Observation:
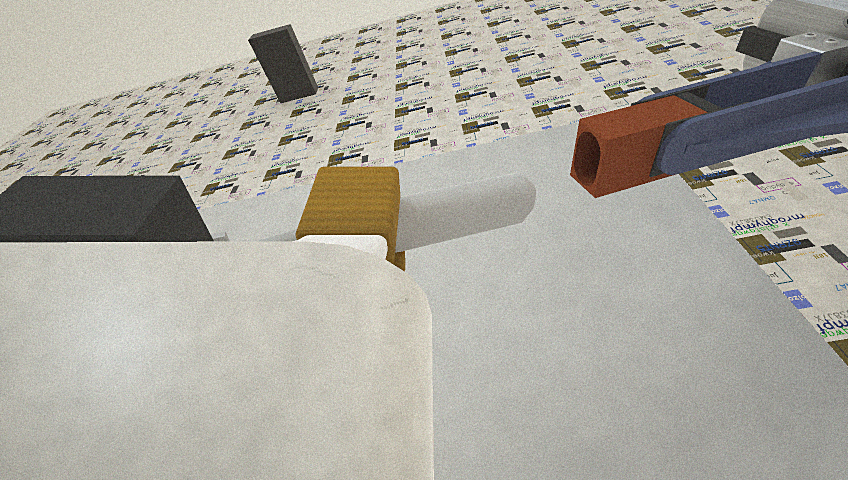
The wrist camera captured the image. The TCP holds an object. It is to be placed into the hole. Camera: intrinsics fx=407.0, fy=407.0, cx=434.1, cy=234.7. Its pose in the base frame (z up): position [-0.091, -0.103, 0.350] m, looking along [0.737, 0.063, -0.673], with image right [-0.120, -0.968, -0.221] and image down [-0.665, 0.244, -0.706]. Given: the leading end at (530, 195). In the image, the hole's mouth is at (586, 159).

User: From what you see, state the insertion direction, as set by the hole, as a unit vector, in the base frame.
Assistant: [0.20, -0.97, -0.14]
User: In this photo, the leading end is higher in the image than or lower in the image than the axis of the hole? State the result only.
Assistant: Lower
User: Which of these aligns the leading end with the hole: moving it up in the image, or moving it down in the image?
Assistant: Up
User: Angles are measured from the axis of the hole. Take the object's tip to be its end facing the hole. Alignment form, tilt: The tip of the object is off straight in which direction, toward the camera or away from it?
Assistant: The tip is off straight by 2° away from the camera.
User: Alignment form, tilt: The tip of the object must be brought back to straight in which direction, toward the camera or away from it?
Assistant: The tip must be brought back 2° toward the camera.
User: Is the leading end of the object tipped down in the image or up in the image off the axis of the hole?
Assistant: Down
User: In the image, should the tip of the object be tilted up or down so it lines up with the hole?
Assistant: up
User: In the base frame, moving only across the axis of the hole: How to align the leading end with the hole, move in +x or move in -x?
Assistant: +x
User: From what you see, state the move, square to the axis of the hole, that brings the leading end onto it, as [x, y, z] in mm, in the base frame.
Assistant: [5.9, 0.8, 3.2]
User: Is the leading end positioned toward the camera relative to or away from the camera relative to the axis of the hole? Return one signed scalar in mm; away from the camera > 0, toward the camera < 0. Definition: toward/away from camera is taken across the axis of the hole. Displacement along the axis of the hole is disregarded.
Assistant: -2.7
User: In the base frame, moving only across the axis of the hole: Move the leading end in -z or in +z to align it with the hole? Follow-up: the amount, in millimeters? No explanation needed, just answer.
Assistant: +z, 3.2 mm
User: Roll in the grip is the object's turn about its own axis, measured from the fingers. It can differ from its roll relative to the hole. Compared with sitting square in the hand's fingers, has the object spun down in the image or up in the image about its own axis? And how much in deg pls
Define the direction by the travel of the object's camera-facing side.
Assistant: Up, 2°
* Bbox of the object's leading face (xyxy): [524, 180, 536, 210]
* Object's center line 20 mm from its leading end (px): (468, 209)
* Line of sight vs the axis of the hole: 57°
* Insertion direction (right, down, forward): [0.94, -0.27, 0.19]
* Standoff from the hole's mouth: 23.1 mm
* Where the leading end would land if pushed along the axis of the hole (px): (596, 177)
